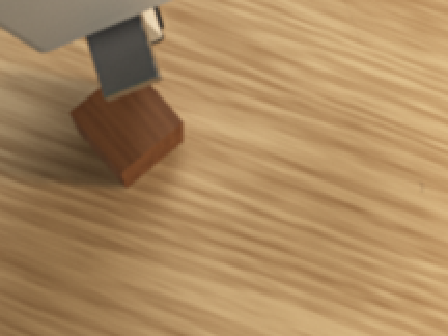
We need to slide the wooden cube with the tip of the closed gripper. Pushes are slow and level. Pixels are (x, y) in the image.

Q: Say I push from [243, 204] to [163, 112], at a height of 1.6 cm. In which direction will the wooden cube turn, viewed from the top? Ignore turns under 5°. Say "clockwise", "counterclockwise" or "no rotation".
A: counterclockwise
